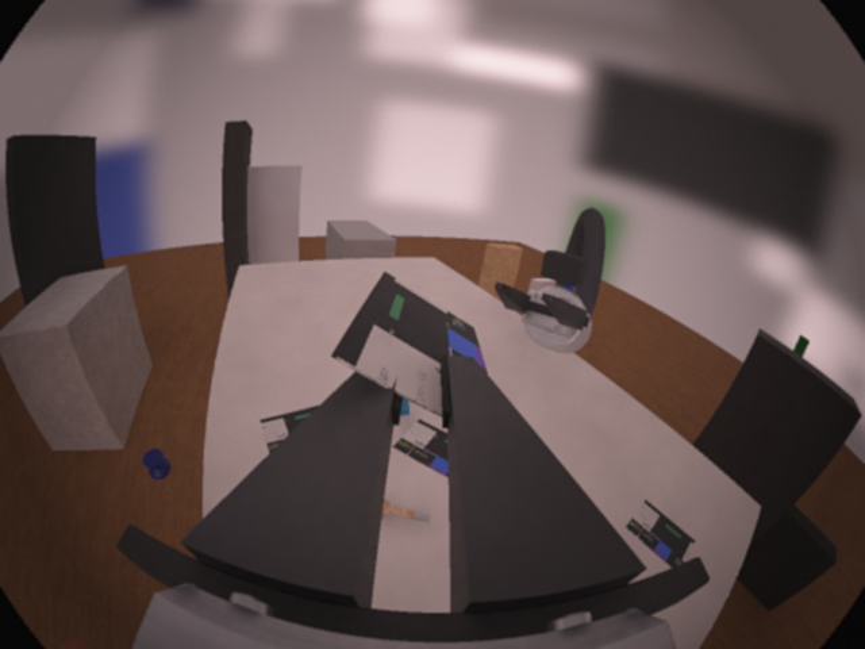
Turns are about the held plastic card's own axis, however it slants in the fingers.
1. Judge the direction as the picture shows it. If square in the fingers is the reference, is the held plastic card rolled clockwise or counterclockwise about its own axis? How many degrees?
Clockwise, 30 degrees
